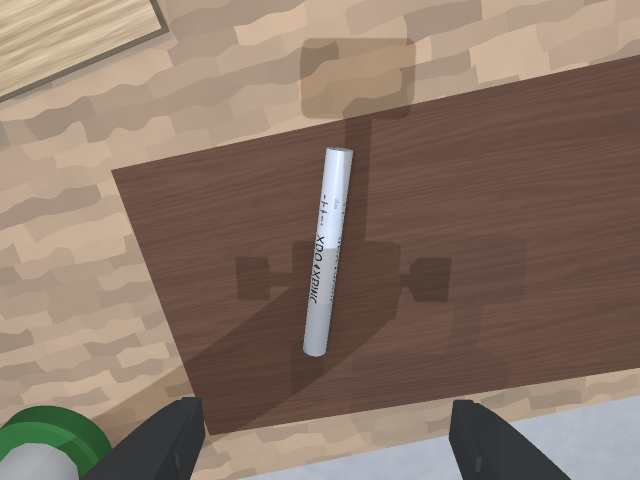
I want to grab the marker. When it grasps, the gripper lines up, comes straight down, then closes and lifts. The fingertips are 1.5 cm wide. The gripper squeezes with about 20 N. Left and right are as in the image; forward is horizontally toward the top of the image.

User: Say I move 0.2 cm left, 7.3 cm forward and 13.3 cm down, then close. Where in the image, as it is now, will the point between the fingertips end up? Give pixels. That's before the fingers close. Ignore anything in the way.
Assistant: (324, 160)

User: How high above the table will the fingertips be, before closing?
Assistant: 0.7 cm

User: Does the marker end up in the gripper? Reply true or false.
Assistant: true
